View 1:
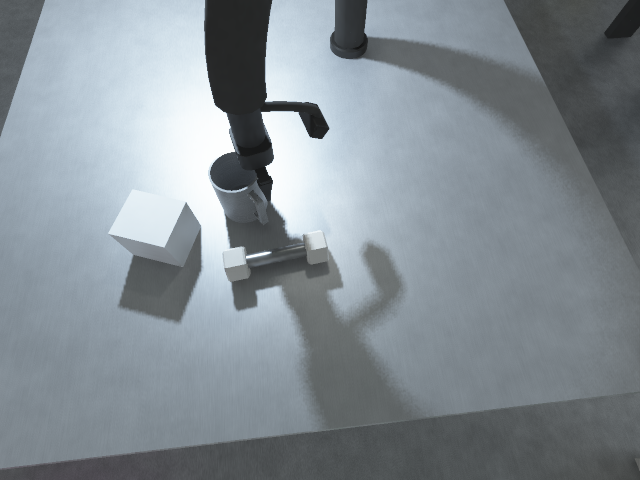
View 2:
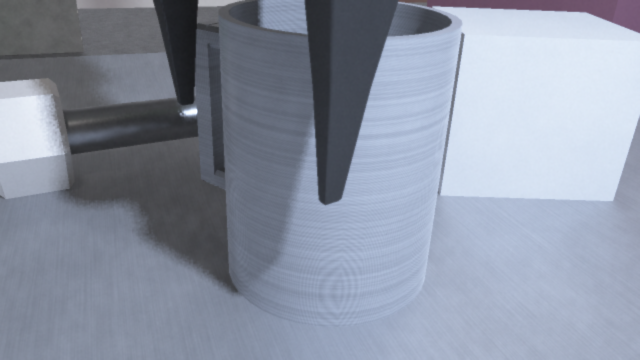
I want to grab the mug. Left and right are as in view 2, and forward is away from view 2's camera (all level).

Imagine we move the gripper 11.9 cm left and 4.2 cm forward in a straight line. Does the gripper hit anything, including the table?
No
